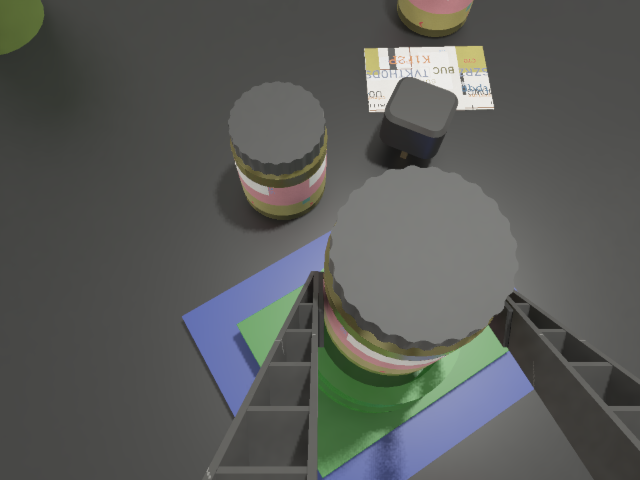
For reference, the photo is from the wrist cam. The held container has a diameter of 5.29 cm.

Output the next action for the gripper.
It's lined up and straight, so push it straight in.
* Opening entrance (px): (382, 320)
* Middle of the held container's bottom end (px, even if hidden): (389, 307)
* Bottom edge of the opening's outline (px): (385, 387)
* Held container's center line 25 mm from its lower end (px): (398, 291)
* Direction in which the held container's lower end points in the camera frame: [0.00, 0.35, 0.94]

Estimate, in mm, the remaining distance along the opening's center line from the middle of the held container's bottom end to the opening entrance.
Unclear from nearly end-on: probably 13 to 36 mm. A side view would help.
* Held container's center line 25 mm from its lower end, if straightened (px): (398, 291)
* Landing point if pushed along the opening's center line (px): (382, 317)
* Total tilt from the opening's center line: 0.4°
